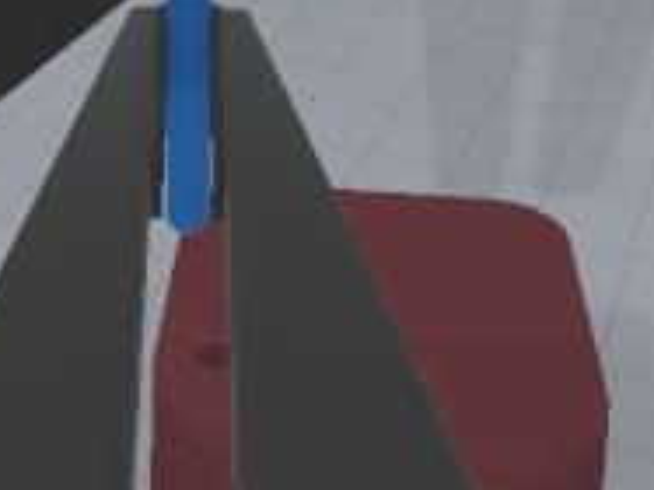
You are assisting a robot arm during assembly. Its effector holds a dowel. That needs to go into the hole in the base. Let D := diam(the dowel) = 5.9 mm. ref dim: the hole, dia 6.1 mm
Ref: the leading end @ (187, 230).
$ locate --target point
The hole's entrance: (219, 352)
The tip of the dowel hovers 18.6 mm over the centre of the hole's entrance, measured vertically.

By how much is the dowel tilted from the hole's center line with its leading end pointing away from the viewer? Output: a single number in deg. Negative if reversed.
0

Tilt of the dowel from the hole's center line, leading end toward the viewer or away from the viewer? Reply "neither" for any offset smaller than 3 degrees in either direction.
neither

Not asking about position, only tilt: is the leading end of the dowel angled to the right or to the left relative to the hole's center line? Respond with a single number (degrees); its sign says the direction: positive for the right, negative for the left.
0

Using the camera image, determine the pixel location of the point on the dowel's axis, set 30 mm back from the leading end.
(189, 24)

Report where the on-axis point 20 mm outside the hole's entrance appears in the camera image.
(221, 222)

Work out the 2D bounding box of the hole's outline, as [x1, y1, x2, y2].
[197, 339, 241, 366]

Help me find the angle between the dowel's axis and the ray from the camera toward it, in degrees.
60 degrees

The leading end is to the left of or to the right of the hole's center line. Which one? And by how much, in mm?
left, 4.6 mm

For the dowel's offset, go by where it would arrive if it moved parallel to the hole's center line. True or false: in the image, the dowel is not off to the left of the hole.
False

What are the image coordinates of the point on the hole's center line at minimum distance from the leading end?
(221, 232)
